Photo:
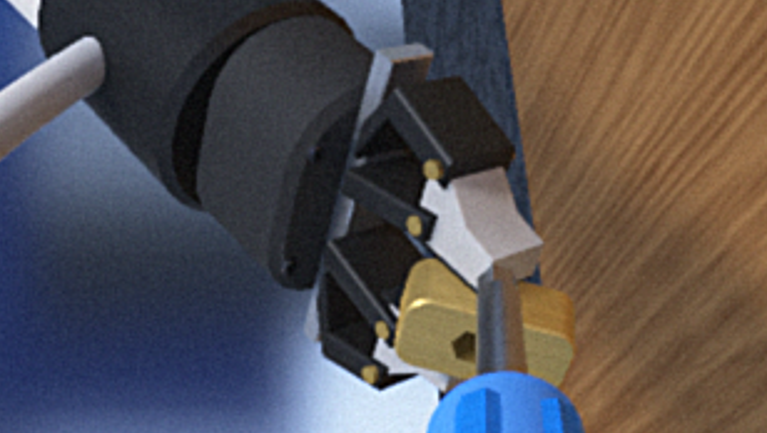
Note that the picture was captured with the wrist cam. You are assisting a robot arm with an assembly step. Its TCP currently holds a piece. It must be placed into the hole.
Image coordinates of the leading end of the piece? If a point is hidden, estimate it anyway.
[497, 283]
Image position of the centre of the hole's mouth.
[471, 347]
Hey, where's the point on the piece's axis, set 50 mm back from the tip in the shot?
[502, 392]
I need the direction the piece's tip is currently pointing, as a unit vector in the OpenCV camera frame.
[0.00, -0.41, 0.91]
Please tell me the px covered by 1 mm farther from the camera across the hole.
3.5
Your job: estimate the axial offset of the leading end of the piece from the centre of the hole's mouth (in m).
0.011 m
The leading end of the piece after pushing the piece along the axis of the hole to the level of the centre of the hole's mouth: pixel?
[499, 252]
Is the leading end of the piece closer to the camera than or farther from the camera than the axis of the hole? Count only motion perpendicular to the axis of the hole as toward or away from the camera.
closer
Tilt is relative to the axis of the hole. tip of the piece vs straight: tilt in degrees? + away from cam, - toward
+16°
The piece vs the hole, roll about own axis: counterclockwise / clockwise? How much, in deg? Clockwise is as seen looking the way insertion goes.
0°
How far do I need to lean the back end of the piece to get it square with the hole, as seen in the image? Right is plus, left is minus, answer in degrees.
-2°
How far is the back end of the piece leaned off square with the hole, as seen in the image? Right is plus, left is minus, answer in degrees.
2°
